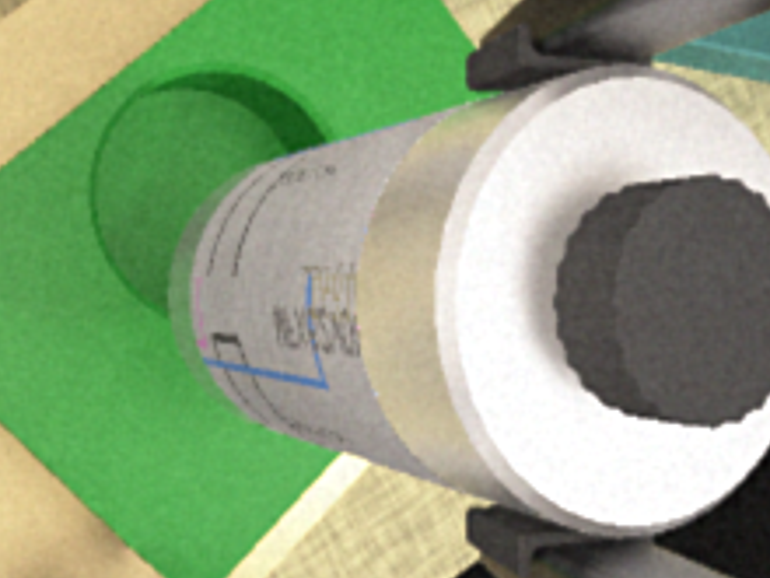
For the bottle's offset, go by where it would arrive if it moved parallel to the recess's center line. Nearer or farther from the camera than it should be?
farther
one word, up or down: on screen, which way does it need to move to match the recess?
up
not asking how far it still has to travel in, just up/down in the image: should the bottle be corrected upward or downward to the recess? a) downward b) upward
b
